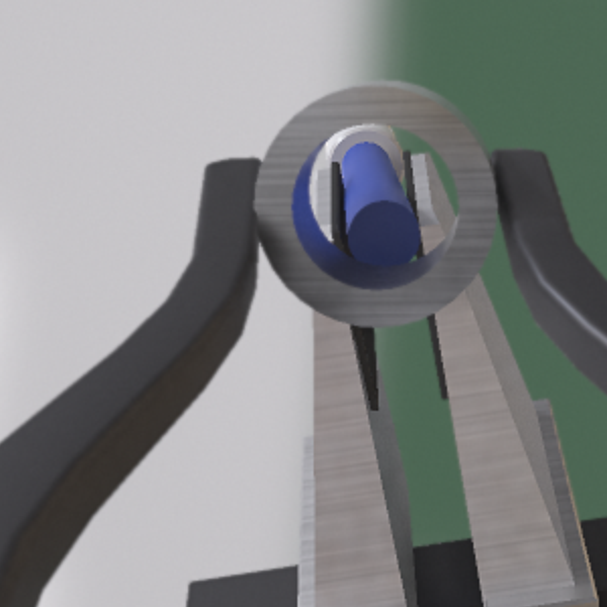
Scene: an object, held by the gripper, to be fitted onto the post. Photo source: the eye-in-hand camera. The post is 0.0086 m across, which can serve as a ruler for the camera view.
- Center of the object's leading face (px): (385, 190)
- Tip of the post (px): (384, 236)
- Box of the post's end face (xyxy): [348, 200, 420, 272]
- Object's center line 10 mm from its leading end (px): (376, 204)
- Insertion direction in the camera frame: [-0.08, -0.08, 0.99]
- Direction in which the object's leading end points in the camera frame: [0.06, -0.07, 1.00]
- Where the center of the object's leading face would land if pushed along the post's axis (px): (384, 188)
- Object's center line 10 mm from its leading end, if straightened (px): (389, 205)
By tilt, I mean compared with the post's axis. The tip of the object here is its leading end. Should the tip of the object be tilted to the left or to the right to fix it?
The tip should be tilted to the left.
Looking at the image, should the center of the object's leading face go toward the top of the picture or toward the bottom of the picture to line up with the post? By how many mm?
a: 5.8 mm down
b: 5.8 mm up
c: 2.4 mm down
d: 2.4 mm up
a
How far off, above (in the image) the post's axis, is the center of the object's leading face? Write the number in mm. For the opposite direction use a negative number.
5.8
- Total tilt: 8 degrees
